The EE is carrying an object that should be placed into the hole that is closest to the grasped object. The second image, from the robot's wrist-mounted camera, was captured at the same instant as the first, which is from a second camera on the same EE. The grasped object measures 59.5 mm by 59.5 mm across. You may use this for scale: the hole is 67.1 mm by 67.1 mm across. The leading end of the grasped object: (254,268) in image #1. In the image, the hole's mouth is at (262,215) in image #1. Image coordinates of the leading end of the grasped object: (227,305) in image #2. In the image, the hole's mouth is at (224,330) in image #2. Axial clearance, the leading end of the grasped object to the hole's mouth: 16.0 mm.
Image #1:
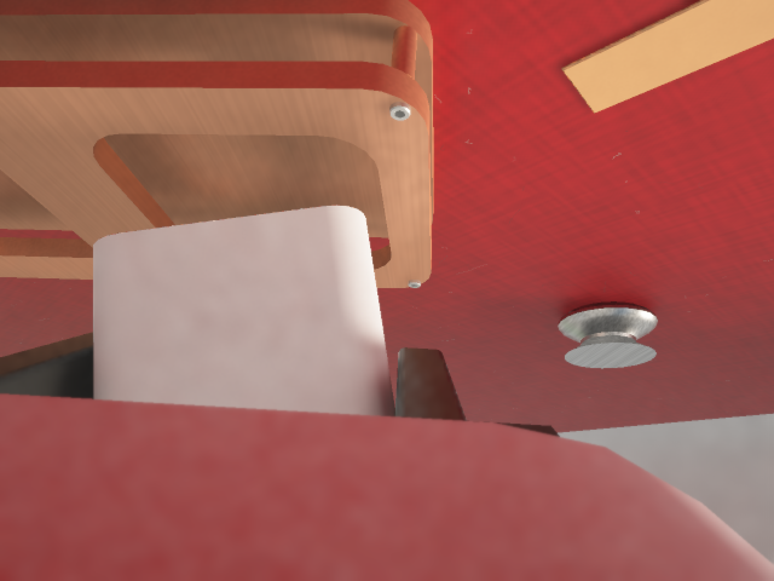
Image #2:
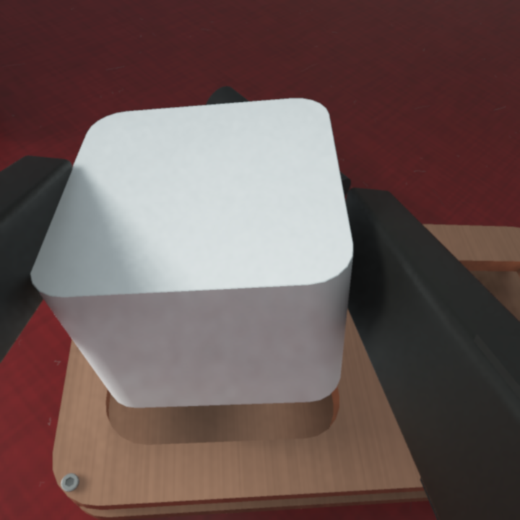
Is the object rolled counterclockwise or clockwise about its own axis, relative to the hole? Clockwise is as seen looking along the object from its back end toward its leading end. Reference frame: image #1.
Clockwise
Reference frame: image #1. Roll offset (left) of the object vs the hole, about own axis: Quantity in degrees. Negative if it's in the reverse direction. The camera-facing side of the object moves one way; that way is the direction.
-5
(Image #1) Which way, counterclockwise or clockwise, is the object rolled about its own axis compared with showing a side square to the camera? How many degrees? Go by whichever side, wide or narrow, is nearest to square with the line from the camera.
Counterclockwise, 10°
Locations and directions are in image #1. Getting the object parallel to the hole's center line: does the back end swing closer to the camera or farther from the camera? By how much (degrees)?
Closer, 2°
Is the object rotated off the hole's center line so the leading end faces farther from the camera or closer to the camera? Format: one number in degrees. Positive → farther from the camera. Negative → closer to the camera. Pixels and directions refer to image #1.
-2
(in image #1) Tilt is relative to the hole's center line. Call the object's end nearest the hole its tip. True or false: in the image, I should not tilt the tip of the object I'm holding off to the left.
True
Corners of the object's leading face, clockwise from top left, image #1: (77,238), (364,200), (370,288), (177,316)
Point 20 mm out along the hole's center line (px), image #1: (250,283)
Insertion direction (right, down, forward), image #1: [0.05, -0.92, 0.38]
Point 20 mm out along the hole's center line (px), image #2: (229,297)
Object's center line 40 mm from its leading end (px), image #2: (203,200)
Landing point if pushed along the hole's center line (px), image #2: (222,331)
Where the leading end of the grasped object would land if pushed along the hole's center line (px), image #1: (263,215)
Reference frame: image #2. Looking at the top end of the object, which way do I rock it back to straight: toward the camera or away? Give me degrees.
Toward the camera, 4°
